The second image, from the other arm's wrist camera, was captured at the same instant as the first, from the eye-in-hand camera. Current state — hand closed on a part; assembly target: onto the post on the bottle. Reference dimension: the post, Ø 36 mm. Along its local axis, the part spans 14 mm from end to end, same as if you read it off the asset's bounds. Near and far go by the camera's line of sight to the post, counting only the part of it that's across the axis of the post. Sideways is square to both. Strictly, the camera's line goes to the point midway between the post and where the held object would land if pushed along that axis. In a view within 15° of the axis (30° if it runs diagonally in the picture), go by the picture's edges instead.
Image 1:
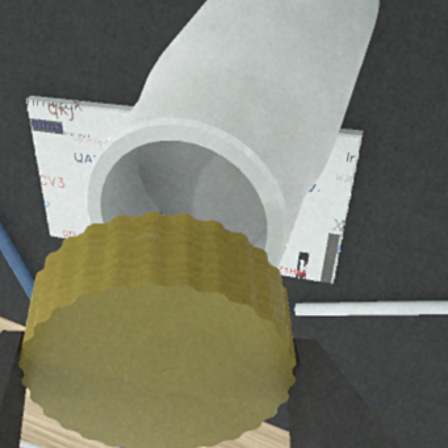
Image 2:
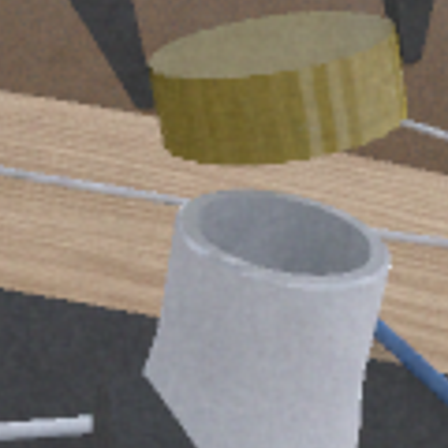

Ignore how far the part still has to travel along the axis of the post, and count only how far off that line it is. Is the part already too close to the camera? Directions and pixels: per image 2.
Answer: No
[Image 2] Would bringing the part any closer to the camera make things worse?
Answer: No
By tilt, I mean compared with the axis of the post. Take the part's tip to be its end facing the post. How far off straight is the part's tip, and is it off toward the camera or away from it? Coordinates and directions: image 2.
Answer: 2°, toward the camera
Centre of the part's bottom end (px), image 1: (158, 312)
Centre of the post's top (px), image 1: (181, 223)
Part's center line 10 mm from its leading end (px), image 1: (157, 361)
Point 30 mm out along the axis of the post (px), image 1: (116, 339)
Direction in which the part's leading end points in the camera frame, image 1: [0.04, -0.79, 0.61]
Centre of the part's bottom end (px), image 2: (284, 124)
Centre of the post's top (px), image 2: (284, 233)
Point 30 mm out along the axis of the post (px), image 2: (315, 57)
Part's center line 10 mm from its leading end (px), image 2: (274, 64)
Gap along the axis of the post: 16.5 mm
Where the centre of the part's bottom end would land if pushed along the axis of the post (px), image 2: (268, 216)
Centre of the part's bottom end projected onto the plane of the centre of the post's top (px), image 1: (189, 253)
